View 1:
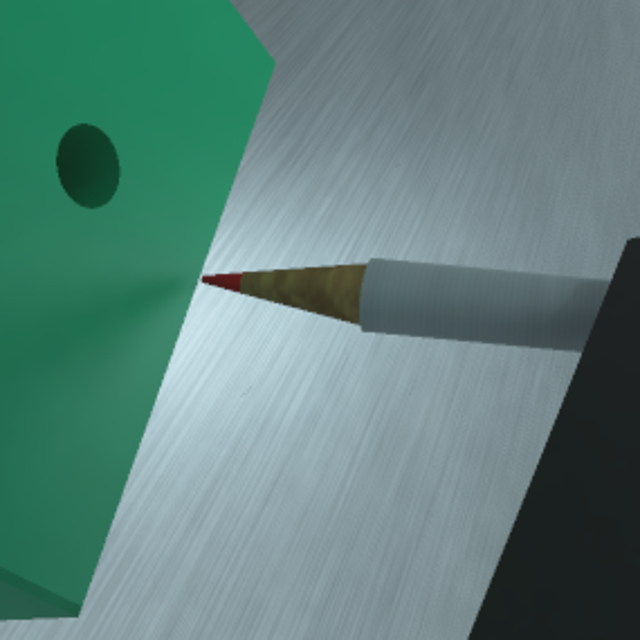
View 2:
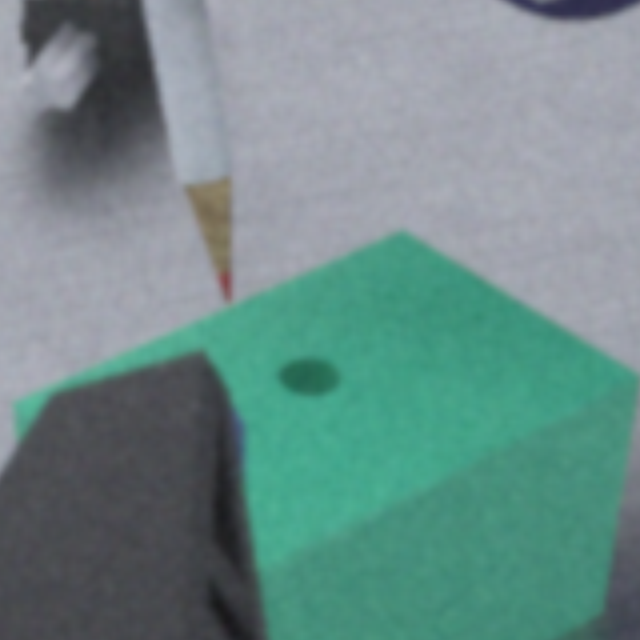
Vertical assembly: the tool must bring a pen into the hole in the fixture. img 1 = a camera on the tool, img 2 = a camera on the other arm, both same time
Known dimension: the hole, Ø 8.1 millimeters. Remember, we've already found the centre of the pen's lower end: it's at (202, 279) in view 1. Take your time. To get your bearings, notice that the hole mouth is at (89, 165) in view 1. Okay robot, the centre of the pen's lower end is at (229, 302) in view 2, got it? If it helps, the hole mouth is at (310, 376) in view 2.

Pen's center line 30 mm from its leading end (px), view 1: (484, 305)
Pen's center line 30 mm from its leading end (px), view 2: (189, 83)
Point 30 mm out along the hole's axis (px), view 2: (317, 172)
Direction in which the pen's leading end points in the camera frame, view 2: [0.19, 0.93, 0.33]
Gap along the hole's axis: 1.1 mm
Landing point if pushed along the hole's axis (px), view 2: (229, 309)
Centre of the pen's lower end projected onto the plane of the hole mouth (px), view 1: (193, 280)
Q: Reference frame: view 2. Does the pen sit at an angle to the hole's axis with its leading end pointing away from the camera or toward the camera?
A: Toward
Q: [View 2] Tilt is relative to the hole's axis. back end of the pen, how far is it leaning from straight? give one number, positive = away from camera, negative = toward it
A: +16°
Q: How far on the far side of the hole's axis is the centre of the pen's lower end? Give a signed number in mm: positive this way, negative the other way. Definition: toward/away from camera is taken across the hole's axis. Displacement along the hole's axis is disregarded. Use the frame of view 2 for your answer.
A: 14.8
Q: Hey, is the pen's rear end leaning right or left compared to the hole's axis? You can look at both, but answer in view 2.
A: Left
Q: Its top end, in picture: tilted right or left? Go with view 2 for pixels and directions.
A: left
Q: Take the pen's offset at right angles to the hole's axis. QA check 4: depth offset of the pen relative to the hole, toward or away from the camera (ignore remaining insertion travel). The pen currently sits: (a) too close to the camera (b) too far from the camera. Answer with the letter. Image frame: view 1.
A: b
